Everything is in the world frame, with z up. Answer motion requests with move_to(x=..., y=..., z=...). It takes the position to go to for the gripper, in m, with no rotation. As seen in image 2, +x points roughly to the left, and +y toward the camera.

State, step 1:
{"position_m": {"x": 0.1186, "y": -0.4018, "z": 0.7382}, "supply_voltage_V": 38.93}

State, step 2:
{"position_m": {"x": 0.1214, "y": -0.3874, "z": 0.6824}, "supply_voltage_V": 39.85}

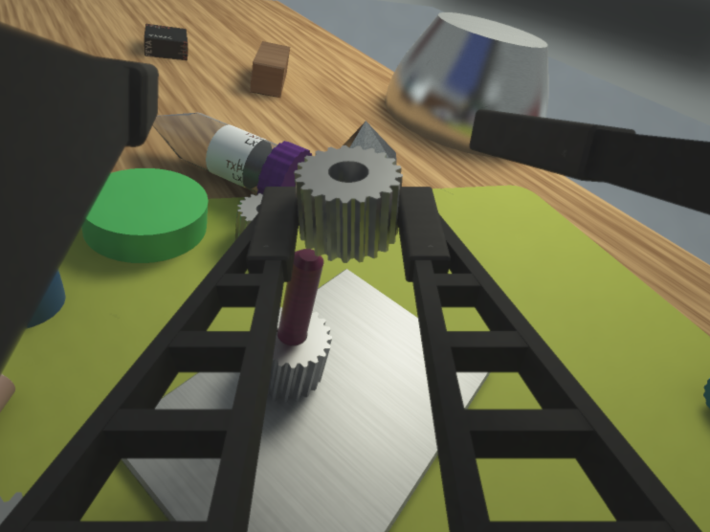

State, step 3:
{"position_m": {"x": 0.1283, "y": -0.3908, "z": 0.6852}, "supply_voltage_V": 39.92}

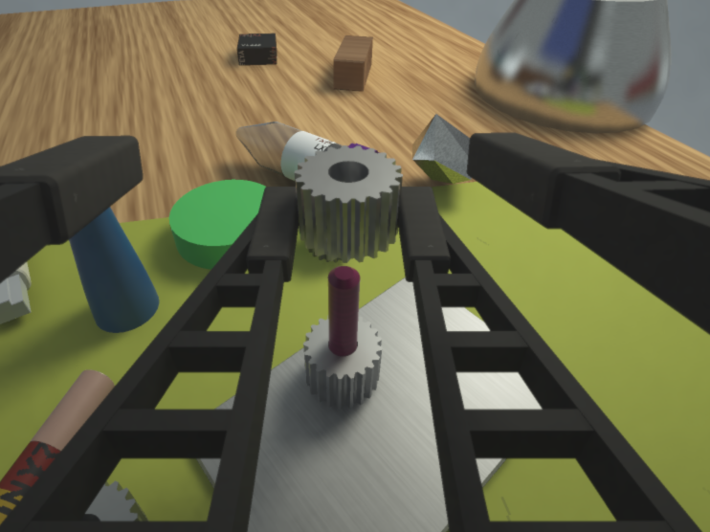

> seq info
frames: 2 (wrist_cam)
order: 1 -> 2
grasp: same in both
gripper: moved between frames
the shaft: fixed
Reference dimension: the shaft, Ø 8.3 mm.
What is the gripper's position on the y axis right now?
-0.3908
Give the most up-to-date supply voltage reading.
39.92 V
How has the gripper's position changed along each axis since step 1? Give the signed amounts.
{"x": 0.0097, "y": 0.0110, "z": -0.0530}
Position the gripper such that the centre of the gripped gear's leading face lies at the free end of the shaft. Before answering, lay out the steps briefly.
Now at {"x": 0.1283, "y": -0.3908, "z": 0.6852}
Move by {"x": 0.0009, "y": 0.0003, "z": -0.0141}
x: 0.1283 + 0.0009 = 0.1292
y: -0.3908 + 0.0003 = -0.3905
z: 0.6852 - 0.0141 = 0.6711
=> move_to(x=0.1292, y=-0.3905, z=0.6711)
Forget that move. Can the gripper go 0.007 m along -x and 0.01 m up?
move_to(x=0.1213, y=-0.3908, z=0.6952)
